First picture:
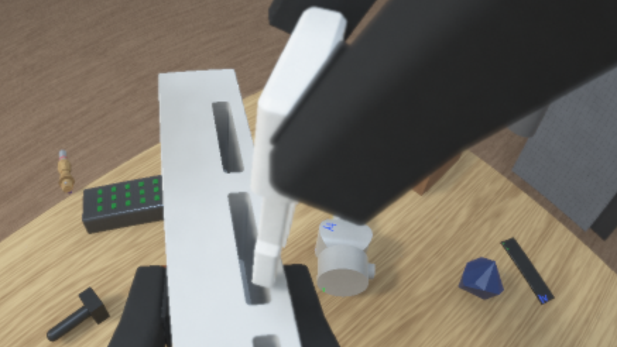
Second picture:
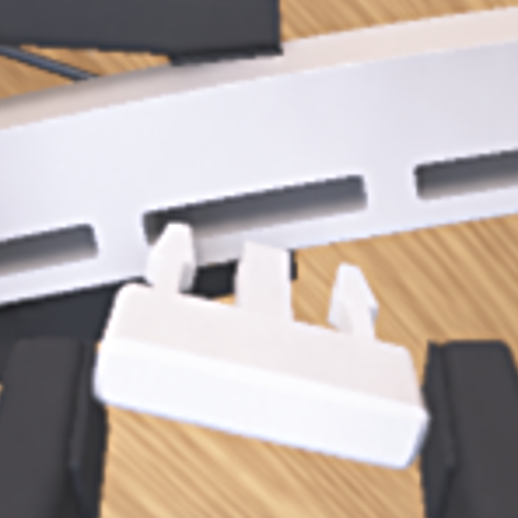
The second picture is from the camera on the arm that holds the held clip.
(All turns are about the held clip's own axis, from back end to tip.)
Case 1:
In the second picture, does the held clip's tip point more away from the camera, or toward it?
Away
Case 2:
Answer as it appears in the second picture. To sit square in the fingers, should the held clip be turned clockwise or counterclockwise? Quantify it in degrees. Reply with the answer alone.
Counterclockwise, 14 degrees
